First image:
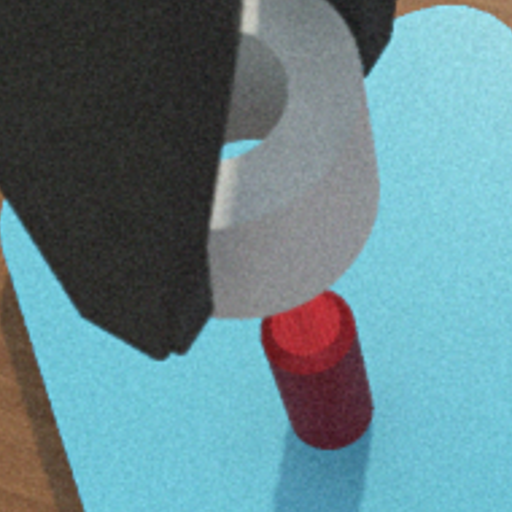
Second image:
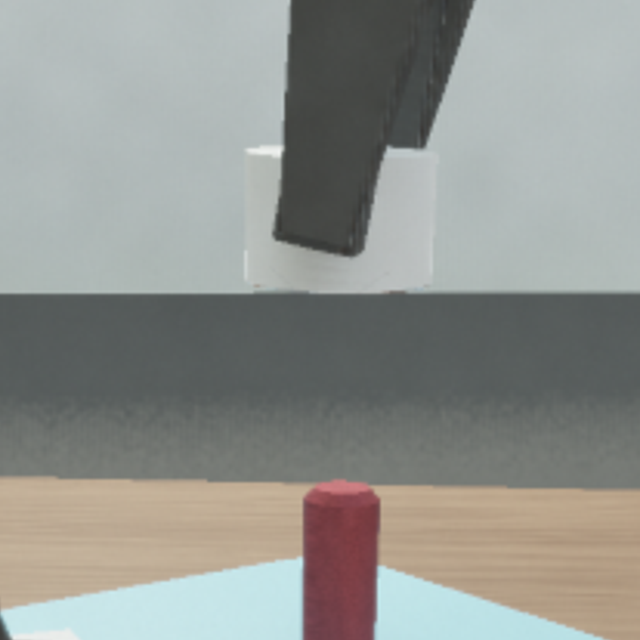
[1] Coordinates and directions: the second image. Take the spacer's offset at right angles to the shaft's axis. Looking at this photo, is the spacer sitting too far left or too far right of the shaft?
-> It's sitting too far left.
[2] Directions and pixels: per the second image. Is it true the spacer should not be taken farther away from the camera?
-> No
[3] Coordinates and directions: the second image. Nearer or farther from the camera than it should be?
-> nearer
